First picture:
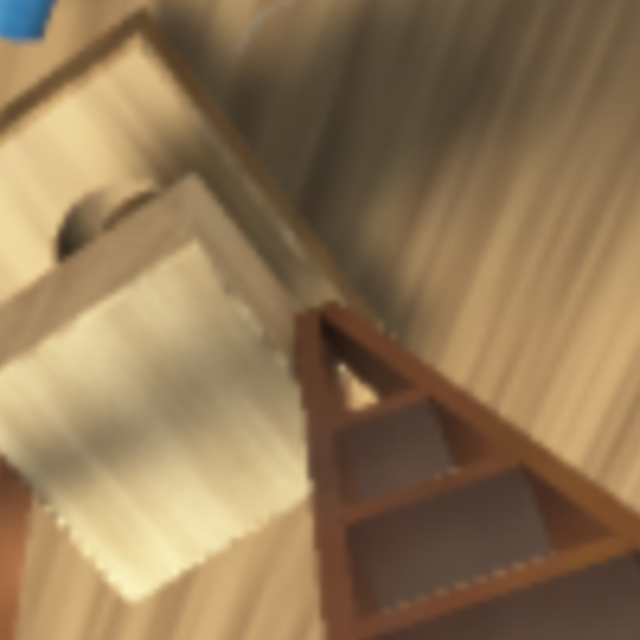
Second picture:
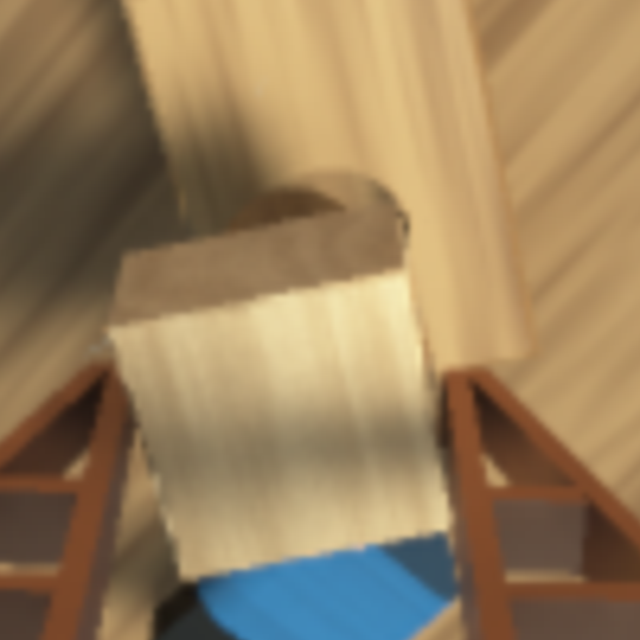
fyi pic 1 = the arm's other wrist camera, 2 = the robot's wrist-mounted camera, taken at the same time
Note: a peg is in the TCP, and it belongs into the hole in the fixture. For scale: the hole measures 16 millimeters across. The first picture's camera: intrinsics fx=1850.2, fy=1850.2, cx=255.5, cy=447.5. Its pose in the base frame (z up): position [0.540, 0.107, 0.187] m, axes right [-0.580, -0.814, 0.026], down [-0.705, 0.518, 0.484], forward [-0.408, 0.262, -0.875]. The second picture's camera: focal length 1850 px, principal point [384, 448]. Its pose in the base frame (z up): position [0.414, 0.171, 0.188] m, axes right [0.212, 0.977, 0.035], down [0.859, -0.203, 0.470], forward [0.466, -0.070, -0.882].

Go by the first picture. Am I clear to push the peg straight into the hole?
No. Move the peg 3.5 mm left and 1.7 mm to the far side. Then guide it straight in.
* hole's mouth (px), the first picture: [132, 254]
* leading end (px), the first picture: [167, 254]
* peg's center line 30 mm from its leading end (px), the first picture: [162, 388]
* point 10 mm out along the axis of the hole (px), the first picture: [129, 294]
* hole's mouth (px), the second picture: [333, 242]
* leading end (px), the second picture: [295, 254]
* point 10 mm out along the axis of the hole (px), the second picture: [334, 280]
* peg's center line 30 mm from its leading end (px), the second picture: [290, 388]
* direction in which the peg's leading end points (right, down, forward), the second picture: [-0.03, -0.48, 0.88]
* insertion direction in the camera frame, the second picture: [-0.03, -0.47, 0.88]
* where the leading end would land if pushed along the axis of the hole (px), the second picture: [295, 241]
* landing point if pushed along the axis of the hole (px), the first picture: [167, 241]
